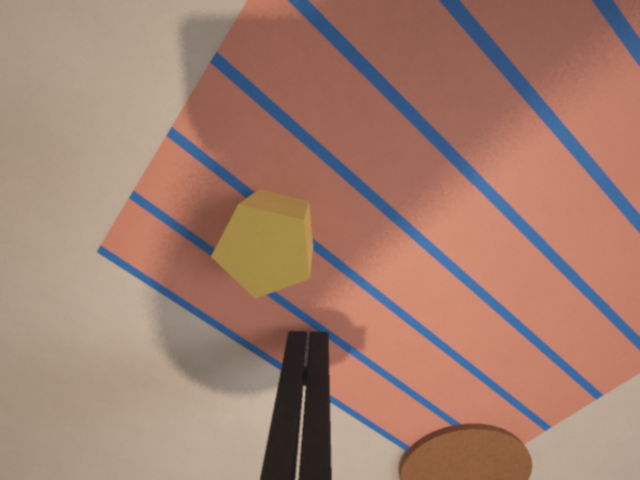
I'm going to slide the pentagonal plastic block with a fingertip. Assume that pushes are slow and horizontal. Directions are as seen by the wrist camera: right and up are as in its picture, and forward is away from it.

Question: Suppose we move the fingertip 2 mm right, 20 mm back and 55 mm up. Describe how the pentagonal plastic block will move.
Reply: It slides, and turns counterclockwise by about 20° (seen from above).

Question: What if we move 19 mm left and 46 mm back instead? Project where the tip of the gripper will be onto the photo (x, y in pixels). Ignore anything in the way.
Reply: (256, 381)

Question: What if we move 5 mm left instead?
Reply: (299, 339)

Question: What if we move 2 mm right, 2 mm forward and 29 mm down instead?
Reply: (312, 388)

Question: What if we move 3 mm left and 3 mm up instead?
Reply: (302, 335)
